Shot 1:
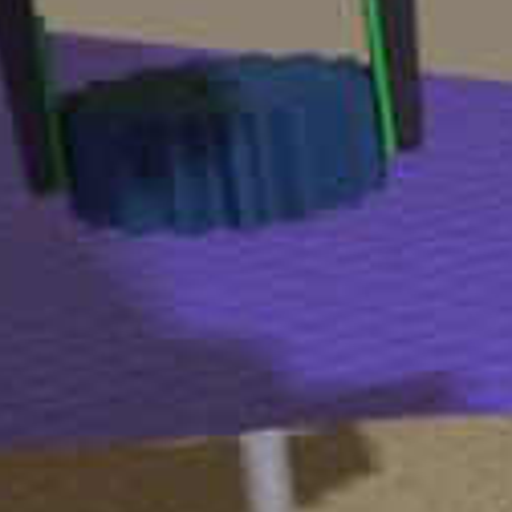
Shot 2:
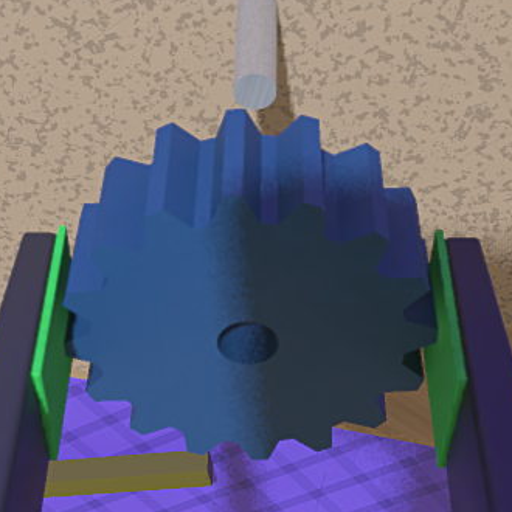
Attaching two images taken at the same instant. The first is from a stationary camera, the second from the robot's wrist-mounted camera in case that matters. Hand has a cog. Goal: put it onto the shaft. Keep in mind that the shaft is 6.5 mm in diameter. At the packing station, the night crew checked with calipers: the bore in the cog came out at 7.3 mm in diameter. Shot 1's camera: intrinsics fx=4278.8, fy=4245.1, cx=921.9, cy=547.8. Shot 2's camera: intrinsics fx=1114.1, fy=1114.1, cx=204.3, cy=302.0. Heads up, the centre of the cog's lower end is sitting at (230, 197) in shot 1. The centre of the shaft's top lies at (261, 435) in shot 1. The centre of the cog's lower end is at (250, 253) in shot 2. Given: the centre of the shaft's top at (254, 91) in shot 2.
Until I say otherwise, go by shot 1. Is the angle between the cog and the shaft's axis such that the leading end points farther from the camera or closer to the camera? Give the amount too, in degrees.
2° farther
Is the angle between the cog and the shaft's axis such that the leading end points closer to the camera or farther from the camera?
Farther
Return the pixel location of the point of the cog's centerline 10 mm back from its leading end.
(221, 128)
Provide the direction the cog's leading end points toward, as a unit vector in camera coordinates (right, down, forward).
[0.08, 0.95, 0.32]
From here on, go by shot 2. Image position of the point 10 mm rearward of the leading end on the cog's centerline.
(248, 307)
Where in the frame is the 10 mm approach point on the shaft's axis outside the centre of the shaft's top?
(253, 132)
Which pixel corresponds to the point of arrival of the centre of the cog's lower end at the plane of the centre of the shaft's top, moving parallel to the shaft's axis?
(254, 93)
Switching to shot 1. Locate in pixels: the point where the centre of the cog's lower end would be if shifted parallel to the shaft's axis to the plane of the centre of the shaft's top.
(261, 435)
